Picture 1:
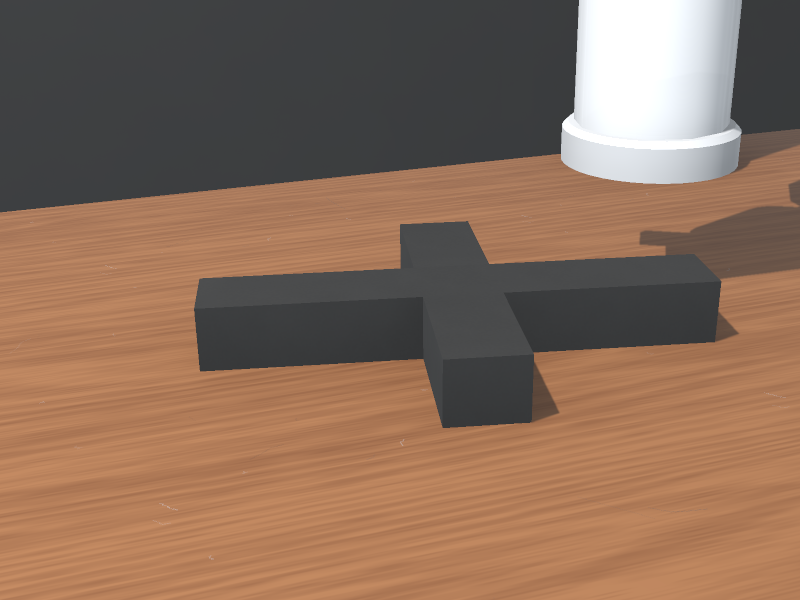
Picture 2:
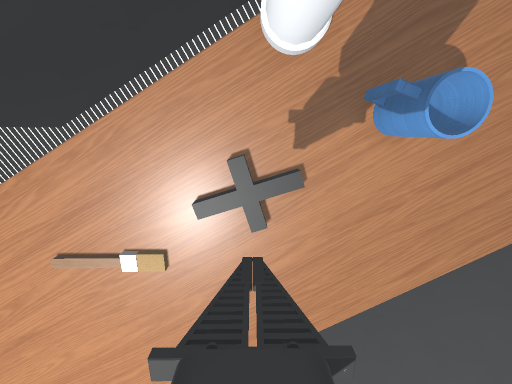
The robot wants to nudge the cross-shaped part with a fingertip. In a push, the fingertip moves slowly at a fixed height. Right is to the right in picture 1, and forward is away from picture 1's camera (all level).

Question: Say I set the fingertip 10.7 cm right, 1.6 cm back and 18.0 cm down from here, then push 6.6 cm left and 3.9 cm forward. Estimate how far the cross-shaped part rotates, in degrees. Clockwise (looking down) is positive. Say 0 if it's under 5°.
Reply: -21
